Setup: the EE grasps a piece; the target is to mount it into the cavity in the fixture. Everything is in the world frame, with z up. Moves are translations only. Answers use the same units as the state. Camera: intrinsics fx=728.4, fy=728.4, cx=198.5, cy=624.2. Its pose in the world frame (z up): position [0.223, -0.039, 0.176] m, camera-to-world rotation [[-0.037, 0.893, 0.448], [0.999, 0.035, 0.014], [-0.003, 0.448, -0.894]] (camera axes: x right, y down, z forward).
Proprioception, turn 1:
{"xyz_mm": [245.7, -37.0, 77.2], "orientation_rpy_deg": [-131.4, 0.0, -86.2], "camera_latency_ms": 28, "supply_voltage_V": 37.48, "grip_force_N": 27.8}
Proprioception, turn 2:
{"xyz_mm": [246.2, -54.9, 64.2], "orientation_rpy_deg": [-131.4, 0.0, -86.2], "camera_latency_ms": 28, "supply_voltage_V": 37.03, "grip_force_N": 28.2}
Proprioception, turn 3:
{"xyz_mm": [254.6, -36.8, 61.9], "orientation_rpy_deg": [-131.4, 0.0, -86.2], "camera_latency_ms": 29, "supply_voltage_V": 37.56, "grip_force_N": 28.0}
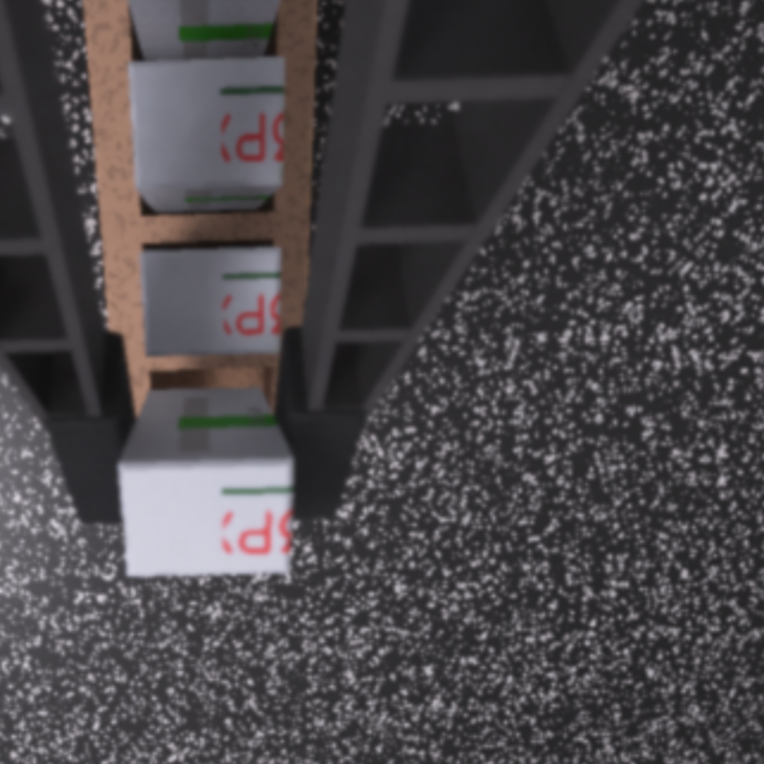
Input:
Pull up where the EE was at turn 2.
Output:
[246.2, -54.9, 64.2]
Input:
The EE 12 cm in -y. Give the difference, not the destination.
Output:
[0.0, -120.0, 0.0]
